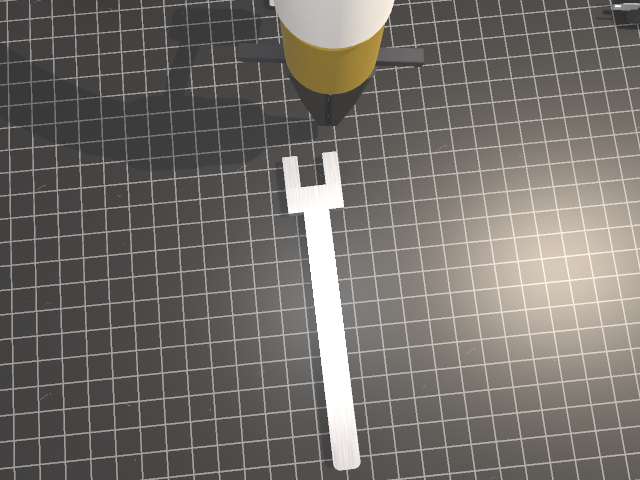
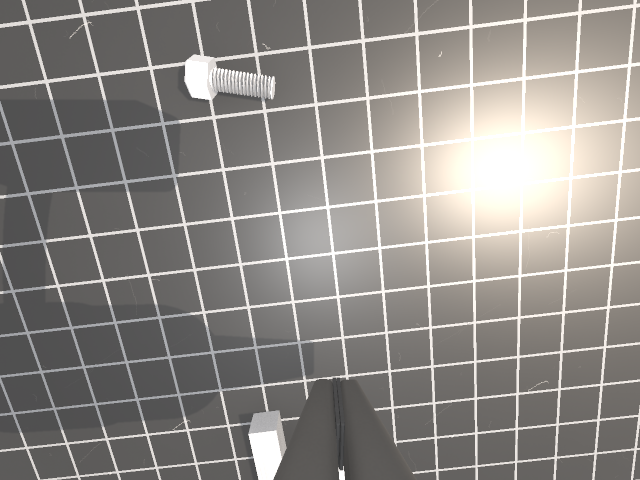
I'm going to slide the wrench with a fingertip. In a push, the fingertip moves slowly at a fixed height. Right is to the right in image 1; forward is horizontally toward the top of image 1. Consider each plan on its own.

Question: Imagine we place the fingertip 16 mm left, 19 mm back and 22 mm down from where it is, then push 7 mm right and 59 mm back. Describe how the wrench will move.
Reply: It slides along with almost no turn.

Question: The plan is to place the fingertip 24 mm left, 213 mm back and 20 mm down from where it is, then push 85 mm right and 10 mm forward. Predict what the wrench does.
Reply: It slides, and turns counterclockwise by about 30° (seen from above).

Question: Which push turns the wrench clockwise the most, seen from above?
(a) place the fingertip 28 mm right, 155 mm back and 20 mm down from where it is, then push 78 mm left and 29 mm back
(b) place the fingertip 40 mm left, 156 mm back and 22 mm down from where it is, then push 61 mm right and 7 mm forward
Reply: (a)

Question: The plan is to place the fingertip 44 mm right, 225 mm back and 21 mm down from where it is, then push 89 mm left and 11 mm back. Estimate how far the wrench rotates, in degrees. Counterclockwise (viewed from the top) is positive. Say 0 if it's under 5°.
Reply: -27

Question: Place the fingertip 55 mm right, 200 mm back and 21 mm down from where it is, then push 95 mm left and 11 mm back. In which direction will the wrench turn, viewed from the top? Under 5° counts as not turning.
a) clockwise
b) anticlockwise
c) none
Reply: a

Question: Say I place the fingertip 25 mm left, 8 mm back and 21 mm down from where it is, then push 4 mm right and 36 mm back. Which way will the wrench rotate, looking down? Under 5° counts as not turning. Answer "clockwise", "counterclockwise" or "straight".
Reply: straight
